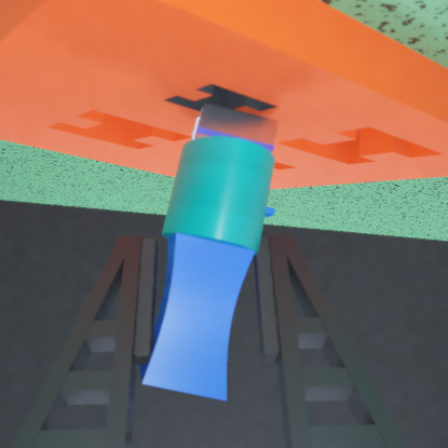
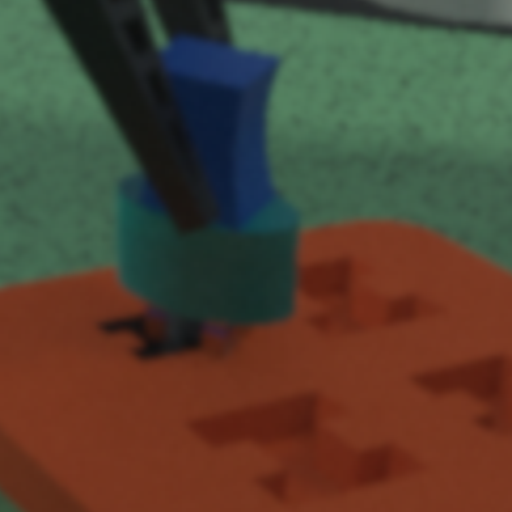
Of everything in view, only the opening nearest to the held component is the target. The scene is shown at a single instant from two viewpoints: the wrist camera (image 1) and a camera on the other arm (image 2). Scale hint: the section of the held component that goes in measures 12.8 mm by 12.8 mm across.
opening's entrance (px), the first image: (219,103)
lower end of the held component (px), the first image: (234,120)
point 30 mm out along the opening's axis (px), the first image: (200,288)
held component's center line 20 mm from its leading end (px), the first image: (210,231)
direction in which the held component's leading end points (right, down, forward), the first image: [0.21, -0.95, 0.24]
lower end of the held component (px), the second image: (203,331)
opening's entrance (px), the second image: (155,334)
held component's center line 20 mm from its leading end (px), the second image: (206,212)
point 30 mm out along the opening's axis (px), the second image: (172,147)
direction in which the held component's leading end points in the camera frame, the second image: [0.02, 0.92, 0.40]
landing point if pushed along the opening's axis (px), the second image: (203,336)
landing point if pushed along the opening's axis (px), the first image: (234,115)
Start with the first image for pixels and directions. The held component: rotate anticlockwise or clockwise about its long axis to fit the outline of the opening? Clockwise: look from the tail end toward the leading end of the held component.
clockwise
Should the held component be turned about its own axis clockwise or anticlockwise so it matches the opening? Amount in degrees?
28.7° clockwise
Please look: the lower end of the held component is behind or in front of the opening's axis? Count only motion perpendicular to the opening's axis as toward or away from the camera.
behind
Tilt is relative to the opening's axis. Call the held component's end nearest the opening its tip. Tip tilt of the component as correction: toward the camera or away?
As correction, the tip should be tilted 1.8° toward the camera.
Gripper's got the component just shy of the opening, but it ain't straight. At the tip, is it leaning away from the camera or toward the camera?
Away
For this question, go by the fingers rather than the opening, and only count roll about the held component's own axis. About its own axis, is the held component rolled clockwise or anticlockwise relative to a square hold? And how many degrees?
8.3° clockwise
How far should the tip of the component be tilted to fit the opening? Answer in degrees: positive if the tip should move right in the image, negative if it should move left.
-6.2°
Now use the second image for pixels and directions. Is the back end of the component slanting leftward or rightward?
It slants leftward.
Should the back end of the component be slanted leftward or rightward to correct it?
It should be slanted rightward.
